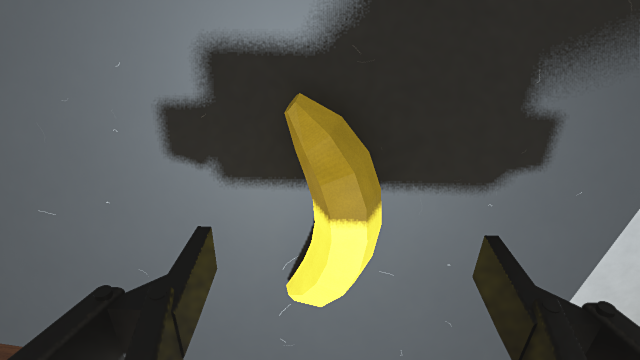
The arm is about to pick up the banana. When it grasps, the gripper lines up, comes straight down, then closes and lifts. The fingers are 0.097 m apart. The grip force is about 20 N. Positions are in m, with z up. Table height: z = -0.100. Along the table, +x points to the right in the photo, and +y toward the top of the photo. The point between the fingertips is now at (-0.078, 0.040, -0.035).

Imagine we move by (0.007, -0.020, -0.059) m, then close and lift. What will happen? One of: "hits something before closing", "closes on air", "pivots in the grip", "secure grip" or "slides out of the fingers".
secure grip

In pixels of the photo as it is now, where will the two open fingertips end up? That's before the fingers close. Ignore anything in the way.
(262, 206) and (446, 211)

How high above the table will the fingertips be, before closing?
0.006 m

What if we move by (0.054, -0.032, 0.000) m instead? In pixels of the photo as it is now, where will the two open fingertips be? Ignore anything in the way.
(358, 311) and (597, 319)

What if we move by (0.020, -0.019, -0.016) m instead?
(277, 260) and (504, 267)
